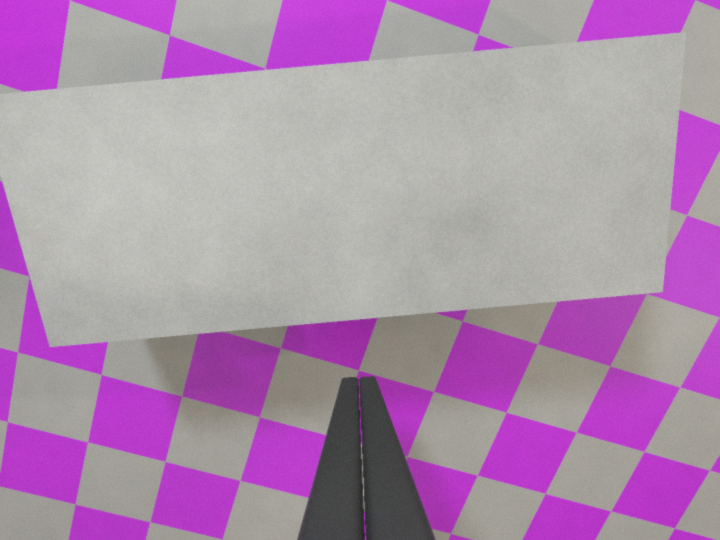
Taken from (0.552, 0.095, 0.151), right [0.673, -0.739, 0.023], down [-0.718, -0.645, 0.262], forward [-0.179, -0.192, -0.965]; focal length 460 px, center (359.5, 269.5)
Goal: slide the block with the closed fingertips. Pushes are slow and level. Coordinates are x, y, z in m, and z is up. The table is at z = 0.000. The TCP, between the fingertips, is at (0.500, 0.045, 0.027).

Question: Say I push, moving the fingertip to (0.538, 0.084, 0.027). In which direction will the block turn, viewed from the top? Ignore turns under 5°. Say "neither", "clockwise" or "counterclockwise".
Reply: neither

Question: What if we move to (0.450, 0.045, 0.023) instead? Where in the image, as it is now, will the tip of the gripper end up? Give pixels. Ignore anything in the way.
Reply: (254, 490)

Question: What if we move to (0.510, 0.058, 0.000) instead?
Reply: (347, 310)
